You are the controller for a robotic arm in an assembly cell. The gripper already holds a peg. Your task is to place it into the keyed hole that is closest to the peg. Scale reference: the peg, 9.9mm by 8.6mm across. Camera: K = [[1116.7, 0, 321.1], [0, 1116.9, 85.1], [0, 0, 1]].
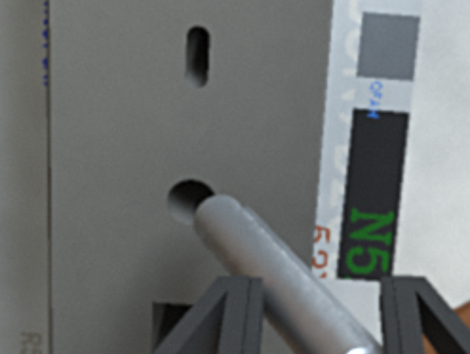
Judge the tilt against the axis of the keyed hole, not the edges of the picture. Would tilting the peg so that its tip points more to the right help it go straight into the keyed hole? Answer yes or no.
yes

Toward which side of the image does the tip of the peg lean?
Left

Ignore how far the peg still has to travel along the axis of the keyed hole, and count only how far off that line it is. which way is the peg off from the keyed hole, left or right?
right

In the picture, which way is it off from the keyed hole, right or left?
right

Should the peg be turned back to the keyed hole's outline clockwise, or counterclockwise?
clockwise

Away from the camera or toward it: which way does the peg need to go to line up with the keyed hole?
away

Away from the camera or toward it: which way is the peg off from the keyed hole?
toward
